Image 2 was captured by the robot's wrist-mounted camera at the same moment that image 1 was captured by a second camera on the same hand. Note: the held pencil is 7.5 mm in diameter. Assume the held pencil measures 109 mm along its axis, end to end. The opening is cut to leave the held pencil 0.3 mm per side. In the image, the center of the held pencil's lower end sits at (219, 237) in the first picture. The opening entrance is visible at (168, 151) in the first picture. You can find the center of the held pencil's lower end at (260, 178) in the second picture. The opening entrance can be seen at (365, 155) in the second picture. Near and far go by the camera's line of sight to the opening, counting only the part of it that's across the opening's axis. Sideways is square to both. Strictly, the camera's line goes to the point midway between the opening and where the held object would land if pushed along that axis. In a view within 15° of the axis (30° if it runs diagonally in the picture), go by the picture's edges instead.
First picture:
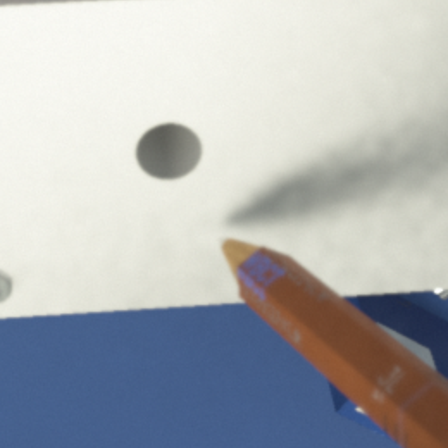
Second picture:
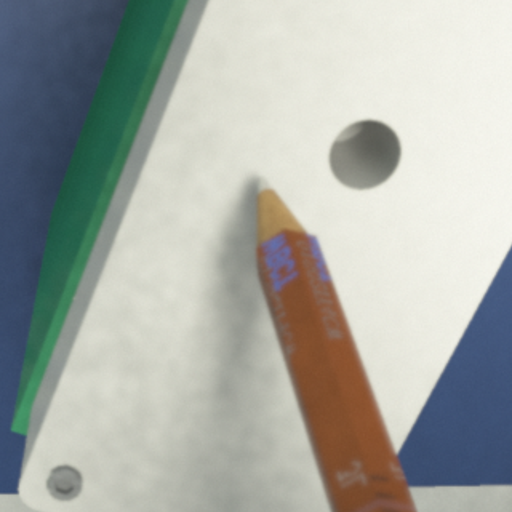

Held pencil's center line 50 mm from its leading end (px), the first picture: (412, 402)
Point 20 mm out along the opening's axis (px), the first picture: (182, 246)
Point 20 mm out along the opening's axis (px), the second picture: (392, 204)
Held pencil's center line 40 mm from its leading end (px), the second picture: (342, 420)
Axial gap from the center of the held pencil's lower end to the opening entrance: 3.4 mm
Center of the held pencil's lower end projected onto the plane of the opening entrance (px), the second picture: (258, 170)
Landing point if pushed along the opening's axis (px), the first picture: (216, 222)

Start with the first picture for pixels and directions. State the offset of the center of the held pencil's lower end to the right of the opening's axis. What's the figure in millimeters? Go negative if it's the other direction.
4.4

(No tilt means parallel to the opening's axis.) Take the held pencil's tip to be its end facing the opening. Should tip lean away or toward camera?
toward

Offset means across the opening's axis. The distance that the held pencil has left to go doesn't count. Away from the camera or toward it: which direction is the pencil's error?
Away from the camera.

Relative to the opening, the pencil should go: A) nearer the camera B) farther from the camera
A

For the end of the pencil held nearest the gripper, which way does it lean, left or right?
right

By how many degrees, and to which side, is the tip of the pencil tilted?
17° to the left
